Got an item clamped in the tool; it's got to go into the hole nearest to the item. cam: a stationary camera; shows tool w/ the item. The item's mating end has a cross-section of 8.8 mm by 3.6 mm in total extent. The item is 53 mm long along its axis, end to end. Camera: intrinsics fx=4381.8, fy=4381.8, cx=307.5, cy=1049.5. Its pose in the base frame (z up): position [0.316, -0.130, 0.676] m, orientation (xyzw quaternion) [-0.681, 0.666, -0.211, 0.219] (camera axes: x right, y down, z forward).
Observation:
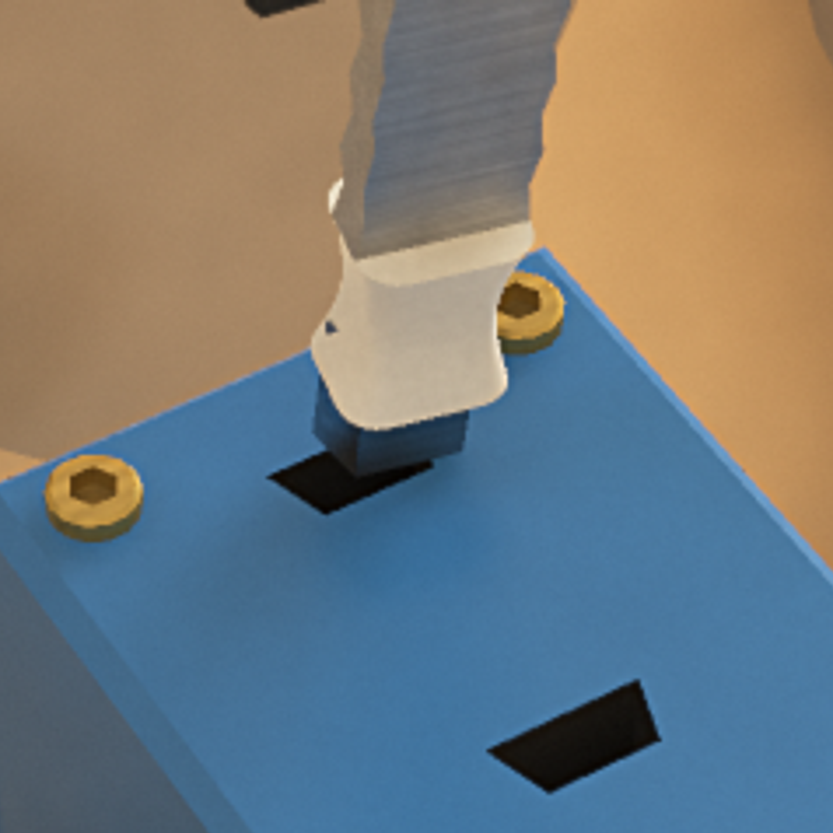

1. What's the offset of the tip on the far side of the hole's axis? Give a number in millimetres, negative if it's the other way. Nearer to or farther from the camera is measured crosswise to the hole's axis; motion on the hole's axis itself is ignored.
1.4

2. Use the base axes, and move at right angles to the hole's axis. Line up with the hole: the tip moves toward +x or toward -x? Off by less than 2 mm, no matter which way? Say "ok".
ok

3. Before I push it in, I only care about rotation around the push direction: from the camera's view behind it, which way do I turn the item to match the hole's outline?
Counterclockwise

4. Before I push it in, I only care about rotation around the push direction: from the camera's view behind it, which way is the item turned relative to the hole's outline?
Clockwise

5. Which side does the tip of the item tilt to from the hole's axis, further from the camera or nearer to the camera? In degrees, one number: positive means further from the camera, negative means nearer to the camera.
4

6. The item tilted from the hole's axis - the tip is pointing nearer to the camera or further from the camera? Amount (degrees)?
4° further

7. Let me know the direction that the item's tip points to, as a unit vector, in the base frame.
[0.06, 0.09, -0.99]

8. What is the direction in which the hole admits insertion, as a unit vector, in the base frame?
[0.00, 0.00, -1.00]

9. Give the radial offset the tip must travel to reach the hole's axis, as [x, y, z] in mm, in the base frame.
[-1.4, 2.0, 0.0]

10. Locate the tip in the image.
(396, 442)

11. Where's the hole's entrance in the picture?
(360, 467)

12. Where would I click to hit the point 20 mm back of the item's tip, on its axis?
(434, 195)

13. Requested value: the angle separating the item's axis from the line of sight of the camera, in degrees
40

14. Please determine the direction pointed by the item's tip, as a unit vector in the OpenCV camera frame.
[-0.08, 0.53, 0.85]

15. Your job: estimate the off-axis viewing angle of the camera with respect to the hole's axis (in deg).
43

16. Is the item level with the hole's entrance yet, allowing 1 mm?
Yes

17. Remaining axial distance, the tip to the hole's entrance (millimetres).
0.5 mm

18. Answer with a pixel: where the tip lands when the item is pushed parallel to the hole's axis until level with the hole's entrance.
(396, 448)

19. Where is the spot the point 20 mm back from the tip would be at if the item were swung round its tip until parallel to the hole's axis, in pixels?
(400, 176)

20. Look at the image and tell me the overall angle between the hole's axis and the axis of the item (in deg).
6
